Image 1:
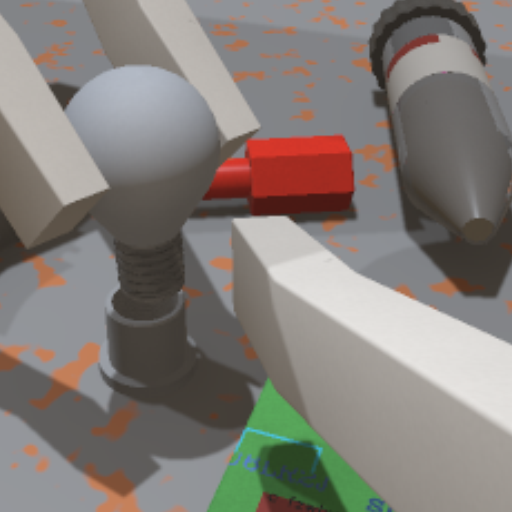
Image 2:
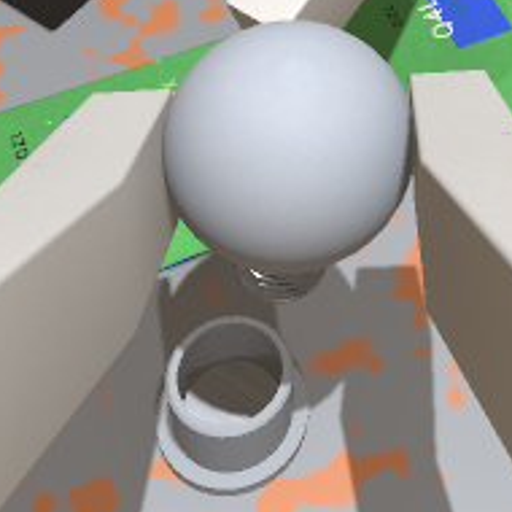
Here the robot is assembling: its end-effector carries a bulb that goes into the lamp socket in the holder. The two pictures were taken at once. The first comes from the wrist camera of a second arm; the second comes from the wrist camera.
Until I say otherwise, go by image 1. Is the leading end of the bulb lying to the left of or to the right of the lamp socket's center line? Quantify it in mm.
right, 1.5 mm

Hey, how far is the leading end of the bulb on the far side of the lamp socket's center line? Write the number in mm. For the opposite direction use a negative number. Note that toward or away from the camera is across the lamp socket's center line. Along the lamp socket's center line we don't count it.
-10.8

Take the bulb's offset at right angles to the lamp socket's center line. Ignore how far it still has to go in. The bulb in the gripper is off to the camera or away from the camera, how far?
To the camera, 10.8 mm.

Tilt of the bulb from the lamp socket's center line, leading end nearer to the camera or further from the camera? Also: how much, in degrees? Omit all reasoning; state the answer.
further, 1 degree
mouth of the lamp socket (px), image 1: (145, 299)
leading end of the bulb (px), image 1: (152, 283)
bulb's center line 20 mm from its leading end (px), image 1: (142, 186)
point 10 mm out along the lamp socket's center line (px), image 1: (142, 256)
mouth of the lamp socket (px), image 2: (230, 372)
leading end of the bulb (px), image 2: (280, 260)
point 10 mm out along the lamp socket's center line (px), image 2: (227, 338)
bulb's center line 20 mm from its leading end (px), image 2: (287, 179)
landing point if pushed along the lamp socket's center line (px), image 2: (280, 301)
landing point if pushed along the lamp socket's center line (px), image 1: (155, 335)

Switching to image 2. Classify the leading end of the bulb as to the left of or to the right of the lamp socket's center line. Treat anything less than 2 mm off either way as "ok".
right

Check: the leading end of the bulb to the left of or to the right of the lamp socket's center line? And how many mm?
right, 6.6 mm
